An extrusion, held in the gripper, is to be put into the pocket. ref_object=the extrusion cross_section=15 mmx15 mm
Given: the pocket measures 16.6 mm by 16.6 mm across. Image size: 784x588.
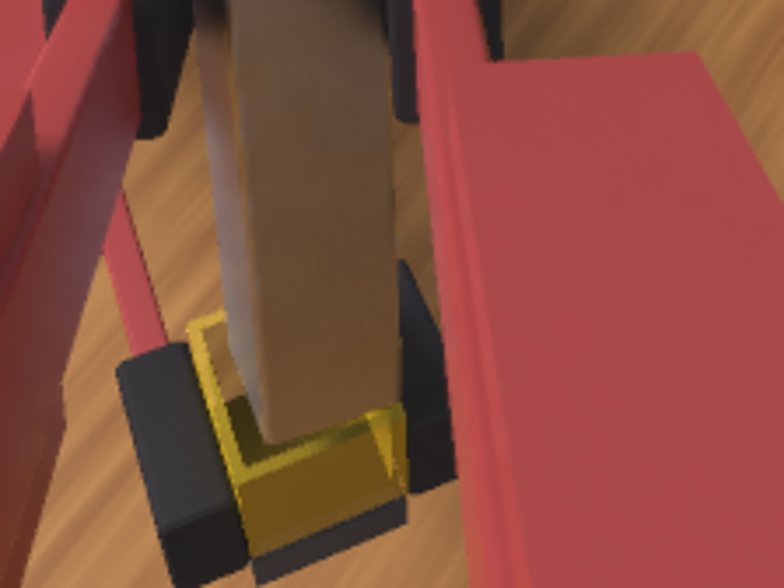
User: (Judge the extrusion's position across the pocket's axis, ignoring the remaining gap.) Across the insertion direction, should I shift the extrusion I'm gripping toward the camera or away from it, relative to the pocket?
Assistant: I should shift it away from the camera.
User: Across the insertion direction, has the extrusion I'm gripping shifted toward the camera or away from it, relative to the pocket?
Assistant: It has shifted toward the camera.
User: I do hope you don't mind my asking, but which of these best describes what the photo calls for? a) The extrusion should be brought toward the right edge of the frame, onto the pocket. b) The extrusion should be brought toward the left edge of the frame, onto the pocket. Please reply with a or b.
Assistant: b
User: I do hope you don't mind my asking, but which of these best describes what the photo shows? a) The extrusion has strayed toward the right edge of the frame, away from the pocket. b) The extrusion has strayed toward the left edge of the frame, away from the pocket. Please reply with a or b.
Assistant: a
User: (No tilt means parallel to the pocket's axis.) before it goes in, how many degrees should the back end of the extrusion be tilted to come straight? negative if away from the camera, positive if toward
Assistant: +16°
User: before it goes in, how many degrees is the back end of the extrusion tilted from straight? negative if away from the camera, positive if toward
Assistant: -16°
